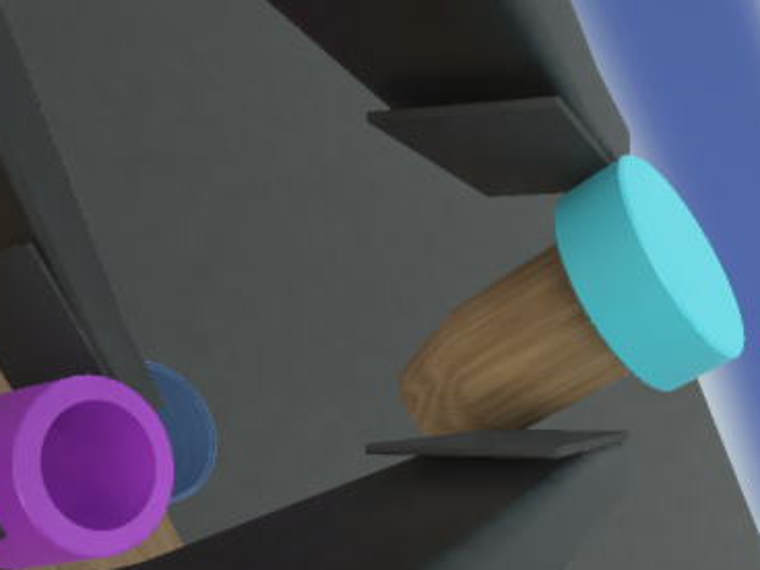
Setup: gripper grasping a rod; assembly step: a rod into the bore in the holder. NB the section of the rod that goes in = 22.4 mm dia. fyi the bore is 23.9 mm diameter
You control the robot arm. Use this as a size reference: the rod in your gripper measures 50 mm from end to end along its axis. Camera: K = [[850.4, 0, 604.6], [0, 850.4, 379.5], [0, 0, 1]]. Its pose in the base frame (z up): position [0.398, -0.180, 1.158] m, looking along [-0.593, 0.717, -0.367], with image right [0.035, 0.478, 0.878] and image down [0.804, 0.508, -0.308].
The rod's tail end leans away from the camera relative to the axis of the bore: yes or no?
No
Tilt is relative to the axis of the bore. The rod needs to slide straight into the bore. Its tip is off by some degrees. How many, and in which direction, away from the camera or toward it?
7 degrees, away from the camera.
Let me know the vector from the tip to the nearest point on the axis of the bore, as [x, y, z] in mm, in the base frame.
[3.9, -5.1, 0.5]
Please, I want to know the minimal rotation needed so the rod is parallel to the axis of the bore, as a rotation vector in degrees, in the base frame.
[-15, 9, 0]
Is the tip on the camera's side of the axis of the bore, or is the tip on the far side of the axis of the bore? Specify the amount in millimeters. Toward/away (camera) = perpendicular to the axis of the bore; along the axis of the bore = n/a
Far side, 6 mm
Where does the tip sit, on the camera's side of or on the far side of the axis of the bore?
Far side
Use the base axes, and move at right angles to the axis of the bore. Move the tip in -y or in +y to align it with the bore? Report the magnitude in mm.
-y, 5 mm
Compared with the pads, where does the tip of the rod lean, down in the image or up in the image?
Down
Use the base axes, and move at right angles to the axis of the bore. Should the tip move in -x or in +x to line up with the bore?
+x
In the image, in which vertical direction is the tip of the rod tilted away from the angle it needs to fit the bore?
Down
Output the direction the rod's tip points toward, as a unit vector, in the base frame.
[0.09, 0.12, -0.99]
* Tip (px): (433, 402)
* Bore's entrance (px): (102, 464)
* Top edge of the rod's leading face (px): (414, 361)
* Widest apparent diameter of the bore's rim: 132 px
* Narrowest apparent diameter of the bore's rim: 114 px
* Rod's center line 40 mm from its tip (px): (631, 286)
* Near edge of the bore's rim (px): (41, 476)
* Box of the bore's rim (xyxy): [40, 400, 156, 531]
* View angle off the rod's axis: 56°
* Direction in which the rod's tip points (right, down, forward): [-0.81, 0.44, 0.39]
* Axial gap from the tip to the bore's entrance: 64 mm
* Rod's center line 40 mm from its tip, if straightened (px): (665, 358)
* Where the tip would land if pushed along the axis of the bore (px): (131, 459)
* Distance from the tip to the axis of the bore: 6 mm
